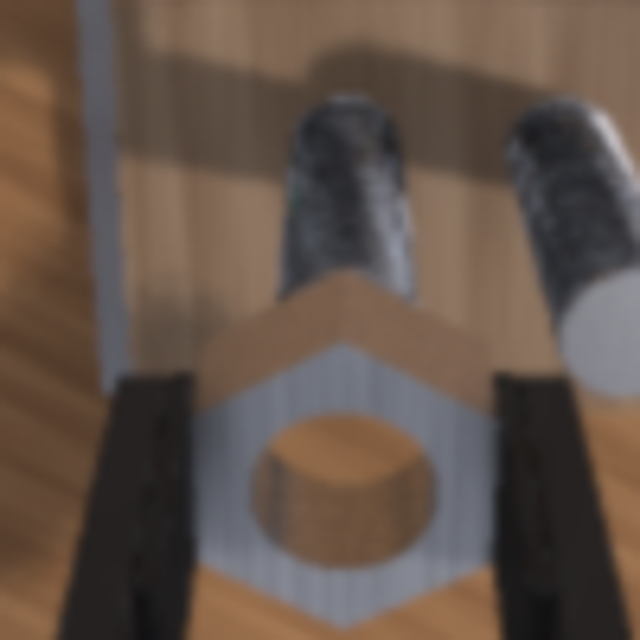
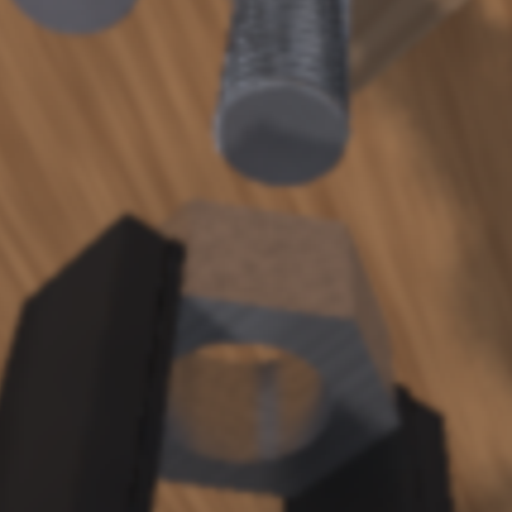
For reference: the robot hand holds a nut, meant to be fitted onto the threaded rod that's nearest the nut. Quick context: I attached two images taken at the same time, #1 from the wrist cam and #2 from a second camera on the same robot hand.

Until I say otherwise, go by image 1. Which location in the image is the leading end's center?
(346, 410)
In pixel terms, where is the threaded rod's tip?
(346, 336)
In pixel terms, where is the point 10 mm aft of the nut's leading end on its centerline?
(344, 470)
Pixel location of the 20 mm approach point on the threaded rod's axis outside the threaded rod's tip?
(346, 427)
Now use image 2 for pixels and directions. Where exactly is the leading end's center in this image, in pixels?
(243, 305)
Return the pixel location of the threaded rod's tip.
(280, 138)
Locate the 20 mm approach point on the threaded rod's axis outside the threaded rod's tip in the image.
(271, 257)
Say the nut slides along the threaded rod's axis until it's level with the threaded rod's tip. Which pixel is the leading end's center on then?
(258, 158)
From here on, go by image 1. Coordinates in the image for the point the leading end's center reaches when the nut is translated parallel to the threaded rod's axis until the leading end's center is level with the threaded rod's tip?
(345, 302)
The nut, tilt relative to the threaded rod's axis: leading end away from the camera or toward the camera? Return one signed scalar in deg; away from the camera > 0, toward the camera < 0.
-4
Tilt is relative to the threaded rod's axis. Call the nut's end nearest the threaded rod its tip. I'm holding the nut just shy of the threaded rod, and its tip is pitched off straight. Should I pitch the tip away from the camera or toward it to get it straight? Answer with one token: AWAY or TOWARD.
AWAY
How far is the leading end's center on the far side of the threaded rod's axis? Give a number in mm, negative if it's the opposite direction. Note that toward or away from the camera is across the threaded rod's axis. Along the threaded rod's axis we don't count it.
-4.0
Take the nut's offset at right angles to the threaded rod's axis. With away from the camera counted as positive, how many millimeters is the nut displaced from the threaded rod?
-4.0 mm
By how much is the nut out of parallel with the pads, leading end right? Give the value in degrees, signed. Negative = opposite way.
1
